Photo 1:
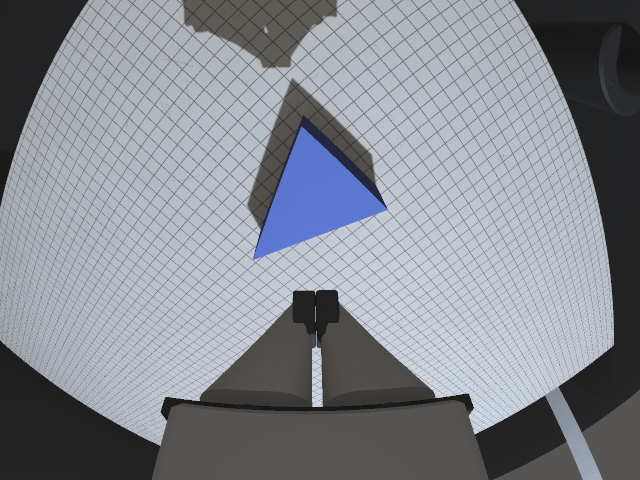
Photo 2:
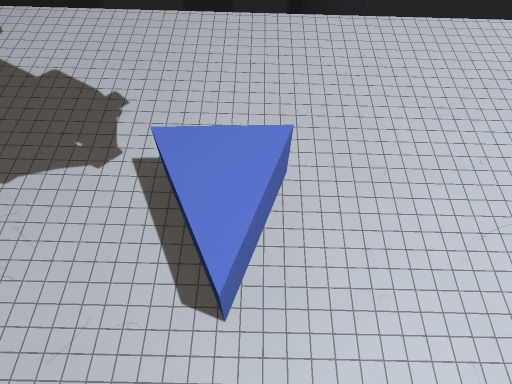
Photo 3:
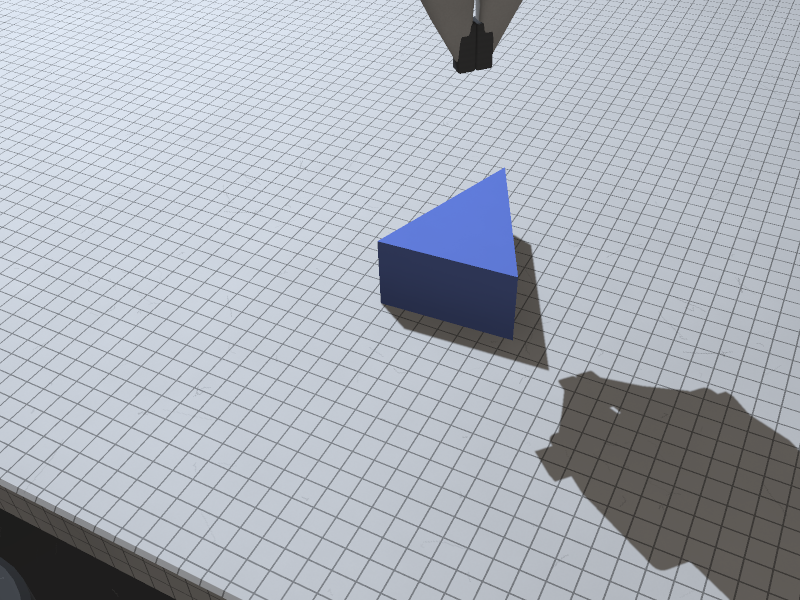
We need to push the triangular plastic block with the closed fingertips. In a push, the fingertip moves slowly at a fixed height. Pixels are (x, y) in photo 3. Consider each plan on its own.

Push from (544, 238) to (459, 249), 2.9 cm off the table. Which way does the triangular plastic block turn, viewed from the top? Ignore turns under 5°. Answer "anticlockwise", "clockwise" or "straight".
straight

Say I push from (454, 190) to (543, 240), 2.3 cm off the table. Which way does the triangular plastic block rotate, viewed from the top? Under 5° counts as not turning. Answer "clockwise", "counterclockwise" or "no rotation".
clockwise

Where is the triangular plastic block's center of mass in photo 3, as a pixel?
(466, 257)
